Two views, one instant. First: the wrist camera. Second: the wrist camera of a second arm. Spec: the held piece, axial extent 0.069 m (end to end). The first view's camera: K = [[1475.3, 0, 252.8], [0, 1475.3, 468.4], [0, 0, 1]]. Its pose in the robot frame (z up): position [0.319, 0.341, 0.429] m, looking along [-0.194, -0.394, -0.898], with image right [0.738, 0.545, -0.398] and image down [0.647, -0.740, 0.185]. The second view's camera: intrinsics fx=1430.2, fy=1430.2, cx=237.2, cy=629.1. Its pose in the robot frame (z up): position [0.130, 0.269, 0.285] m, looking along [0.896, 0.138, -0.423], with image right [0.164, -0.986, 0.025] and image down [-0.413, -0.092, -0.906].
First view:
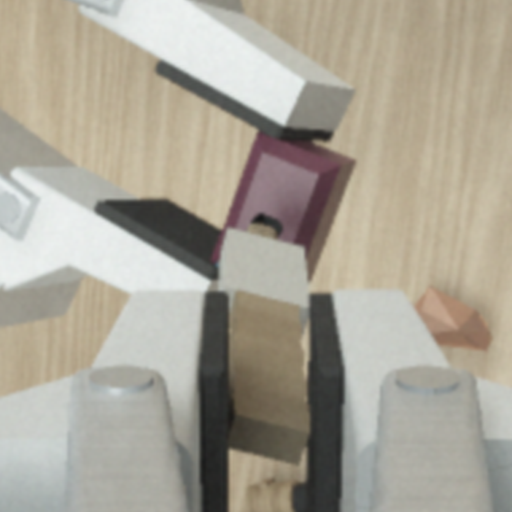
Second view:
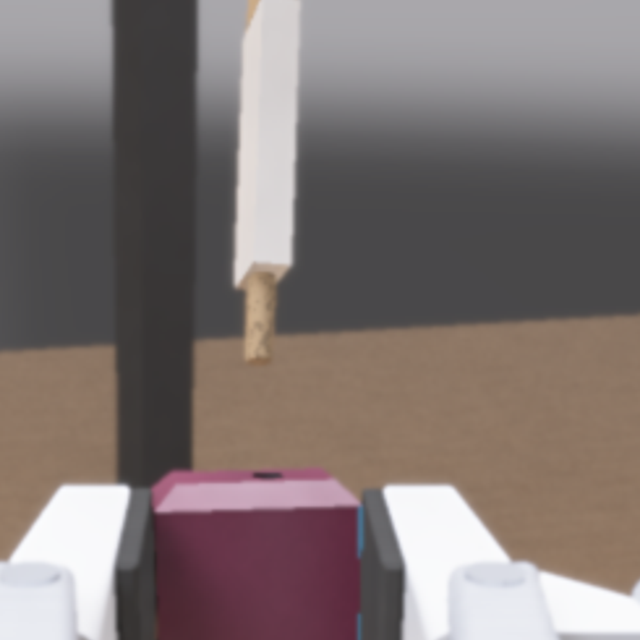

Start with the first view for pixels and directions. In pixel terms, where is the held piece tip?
(261, 233)
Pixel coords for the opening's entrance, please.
(266, 226)
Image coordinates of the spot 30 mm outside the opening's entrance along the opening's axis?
(212, 248)
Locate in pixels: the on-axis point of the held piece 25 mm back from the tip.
(263, 290)
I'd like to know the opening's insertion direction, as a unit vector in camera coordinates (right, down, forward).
[0.22, -0.24, 0.94]
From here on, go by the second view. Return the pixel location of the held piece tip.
(258, 361)
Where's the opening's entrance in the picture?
(267, 475)
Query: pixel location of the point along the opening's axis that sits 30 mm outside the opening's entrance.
(264, 147)
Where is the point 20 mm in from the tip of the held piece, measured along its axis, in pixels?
(266, 153)
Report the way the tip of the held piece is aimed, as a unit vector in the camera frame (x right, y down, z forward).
[-0.04, 1.00, -0.03]
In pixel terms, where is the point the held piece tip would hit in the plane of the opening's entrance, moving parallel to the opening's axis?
(260, 473)
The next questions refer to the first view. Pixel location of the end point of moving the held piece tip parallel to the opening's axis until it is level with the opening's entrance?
(278, 226)
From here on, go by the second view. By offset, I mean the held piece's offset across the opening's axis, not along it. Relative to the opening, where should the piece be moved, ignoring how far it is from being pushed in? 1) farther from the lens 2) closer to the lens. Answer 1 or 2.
2
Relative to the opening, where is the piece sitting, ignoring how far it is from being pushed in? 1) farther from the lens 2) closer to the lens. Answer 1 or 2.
1
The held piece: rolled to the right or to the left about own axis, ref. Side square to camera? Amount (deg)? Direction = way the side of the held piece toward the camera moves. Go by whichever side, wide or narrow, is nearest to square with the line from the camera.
Can't tell exactly from this view: somewhere between 6.0° left and 24.0° right. I'd look again from closer, or from another side.
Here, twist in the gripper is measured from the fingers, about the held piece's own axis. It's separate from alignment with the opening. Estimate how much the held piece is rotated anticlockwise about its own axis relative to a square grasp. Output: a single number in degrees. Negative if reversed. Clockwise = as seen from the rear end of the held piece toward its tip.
-15.0
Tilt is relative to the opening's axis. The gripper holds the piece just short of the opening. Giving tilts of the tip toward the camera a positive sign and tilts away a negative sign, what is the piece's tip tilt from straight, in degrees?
+15.9°
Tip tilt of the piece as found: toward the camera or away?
As found, the tip is tilted 15.9° toward the camera.
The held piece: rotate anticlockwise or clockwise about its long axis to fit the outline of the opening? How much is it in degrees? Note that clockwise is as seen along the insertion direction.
4.2° clockwise
